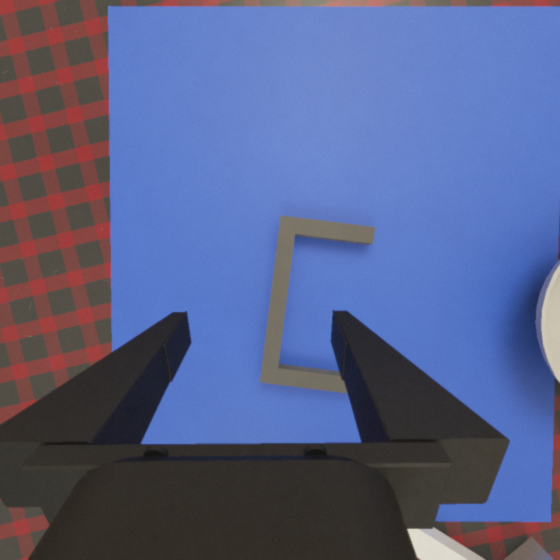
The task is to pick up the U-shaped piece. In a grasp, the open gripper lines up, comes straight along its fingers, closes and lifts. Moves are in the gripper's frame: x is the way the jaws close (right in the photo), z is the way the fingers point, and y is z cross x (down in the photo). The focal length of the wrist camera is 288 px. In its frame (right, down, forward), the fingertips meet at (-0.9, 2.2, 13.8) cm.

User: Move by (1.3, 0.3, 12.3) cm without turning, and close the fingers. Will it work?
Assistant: Yes

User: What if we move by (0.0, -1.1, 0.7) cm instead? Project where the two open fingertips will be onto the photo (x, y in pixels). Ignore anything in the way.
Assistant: (190, 300) and (330, 298)

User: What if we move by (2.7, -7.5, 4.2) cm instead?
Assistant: (247, 159) and (378, 157)
